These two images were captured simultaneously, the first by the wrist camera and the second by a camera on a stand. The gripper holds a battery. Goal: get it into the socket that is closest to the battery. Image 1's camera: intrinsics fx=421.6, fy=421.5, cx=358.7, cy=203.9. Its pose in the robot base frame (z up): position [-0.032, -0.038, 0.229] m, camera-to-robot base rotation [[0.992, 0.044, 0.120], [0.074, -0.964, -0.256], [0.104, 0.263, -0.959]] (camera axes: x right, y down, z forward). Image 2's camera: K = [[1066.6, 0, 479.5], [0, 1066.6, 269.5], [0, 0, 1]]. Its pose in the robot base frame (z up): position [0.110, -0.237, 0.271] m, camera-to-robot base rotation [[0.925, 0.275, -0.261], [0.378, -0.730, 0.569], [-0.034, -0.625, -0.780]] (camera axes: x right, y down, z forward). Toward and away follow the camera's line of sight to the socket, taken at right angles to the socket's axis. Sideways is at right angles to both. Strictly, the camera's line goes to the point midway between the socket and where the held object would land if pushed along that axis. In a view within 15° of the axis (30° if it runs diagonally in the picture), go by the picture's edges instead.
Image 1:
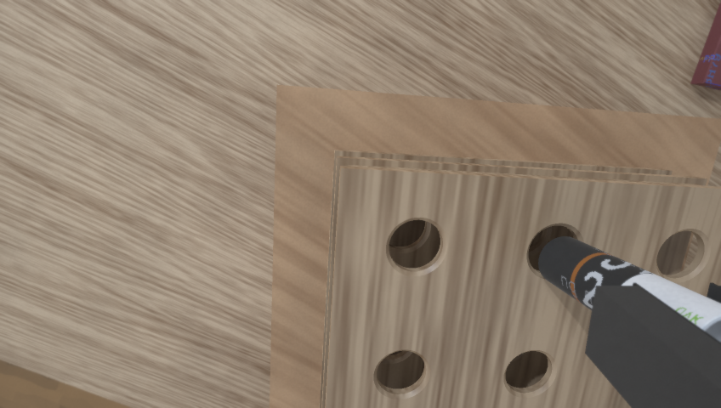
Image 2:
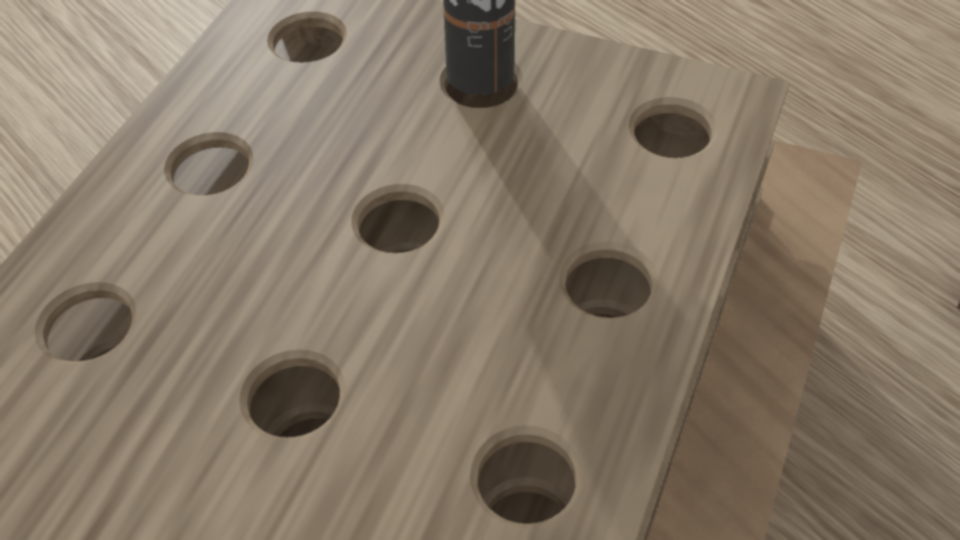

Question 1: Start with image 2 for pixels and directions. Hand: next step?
Swing the battery's tail end 4° to the near side, pivoting on its tip. Shift the battery 1.5 mm to the far side. Then push it straight in.
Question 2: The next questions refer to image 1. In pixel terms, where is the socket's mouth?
(555, 252)
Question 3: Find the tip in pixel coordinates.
(561, 259)
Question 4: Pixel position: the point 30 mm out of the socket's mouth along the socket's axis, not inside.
(629, 301)
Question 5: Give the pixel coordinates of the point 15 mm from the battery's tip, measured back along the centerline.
(595, 278)
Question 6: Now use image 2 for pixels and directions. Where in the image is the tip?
(480, 74)
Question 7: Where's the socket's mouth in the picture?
(481, 79)
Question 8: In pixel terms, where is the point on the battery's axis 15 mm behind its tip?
(479, 13)
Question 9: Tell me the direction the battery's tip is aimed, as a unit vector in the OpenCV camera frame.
[0.01, 0.68, 0.73]
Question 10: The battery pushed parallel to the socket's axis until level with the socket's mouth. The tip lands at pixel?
(480, 84)
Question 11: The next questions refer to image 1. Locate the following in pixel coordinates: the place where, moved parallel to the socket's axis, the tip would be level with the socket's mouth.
(556, 256)
